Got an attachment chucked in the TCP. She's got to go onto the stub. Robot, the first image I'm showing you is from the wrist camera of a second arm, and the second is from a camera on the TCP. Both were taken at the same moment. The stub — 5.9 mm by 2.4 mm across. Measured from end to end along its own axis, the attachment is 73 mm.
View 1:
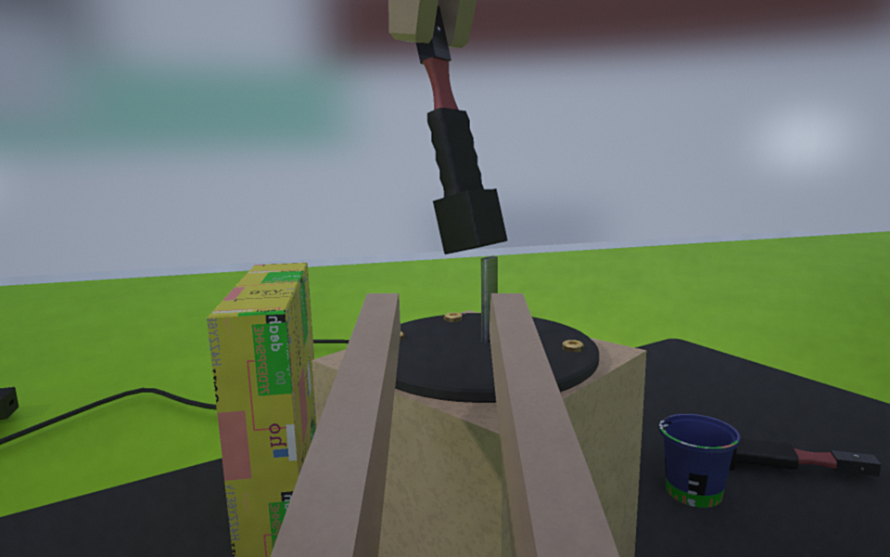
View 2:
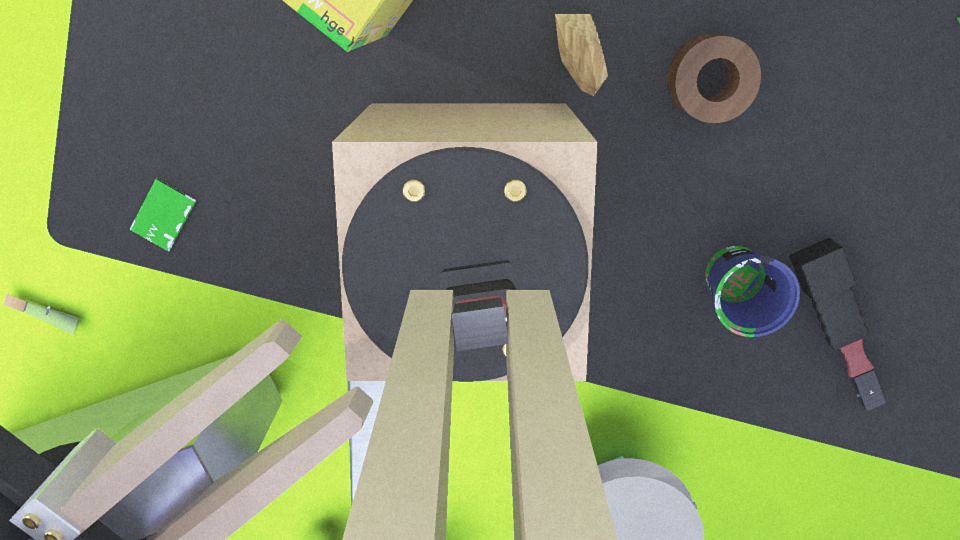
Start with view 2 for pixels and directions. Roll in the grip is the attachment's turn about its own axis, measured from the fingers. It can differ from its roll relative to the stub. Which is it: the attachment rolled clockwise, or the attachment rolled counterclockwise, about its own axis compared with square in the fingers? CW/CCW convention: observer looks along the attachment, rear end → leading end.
counterclockwise
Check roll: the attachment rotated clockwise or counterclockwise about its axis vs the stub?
counterclockwise
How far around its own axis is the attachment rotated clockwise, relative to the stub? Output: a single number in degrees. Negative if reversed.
-8
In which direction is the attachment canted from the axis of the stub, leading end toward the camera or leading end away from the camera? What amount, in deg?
away, 16°
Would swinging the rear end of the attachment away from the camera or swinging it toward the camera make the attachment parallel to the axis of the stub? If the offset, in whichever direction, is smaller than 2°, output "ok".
away
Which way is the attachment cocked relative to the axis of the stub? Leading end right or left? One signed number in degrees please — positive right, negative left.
0
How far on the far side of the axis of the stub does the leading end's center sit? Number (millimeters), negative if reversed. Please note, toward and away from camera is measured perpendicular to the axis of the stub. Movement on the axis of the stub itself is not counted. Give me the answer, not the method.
-5
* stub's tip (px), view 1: (489, 257)
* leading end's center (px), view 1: (476, 247)
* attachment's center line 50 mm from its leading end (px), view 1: (440, 84)
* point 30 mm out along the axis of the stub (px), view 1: (489, 154)
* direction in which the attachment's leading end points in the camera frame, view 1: [0.22, 0.98, 0.03]
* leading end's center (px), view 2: (479, 291)
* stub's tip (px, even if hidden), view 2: (480, 305)
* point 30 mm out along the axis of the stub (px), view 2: (480, 356)
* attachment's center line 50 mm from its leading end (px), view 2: (479, 312)
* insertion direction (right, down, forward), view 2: [0.00, -0.32, 0.95]
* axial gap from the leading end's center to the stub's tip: 2 mm
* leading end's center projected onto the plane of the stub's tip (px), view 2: (479, 287)
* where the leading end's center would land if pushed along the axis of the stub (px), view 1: (476, 255)
